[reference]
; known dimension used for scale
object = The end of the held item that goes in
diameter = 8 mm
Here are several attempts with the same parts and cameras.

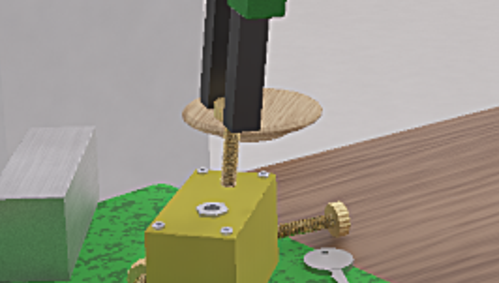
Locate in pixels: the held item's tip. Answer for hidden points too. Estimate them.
[228, 184]
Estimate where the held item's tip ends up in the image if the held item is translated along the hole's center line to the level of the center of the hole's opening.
[229, 204]

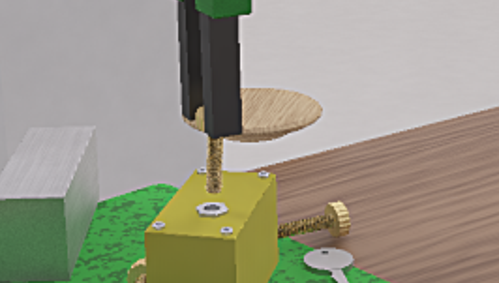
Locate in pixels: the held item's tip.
[213, 190]
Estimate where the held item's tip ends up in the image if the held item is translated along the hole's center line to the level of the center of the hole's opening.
[214, 207]

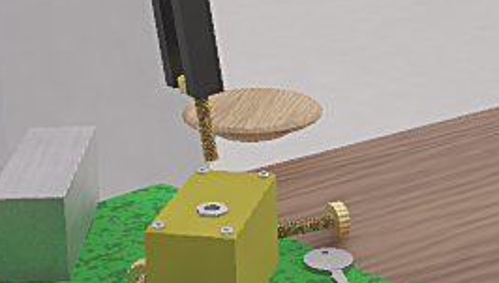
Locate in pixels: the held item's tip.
[211, 159]
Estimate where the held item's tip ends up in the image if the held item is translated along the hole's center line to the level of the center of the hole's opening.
[213, 208]

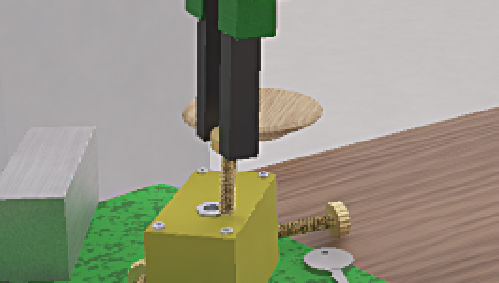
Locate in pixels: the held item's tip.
[226, 211]
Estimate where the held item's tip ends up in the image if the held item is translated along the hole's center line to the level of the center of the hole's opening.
[226, 213]

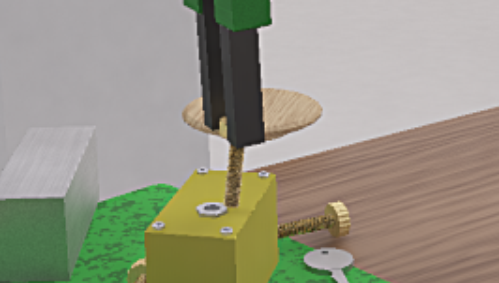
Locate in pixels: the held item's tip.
[231, 205]
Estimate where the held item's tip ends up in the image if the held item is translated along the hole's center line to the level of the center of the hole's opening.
[231, 206]

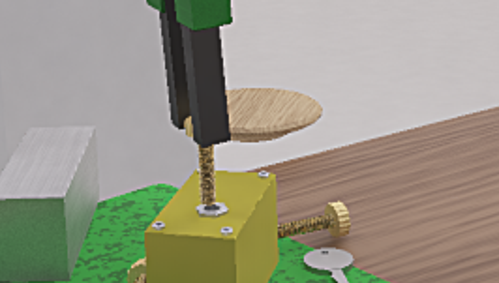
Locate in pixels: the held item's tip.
[208, 202]
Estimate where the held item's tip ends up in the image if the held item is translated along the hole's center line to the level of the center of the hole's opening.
[208, 207]

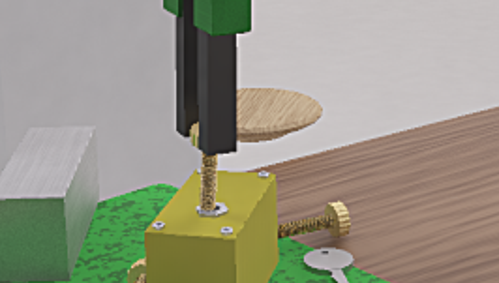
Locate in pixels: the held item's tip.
[207, 206]
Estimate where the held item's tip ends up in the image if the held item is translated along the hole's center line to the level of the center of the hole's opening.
[207, 208]
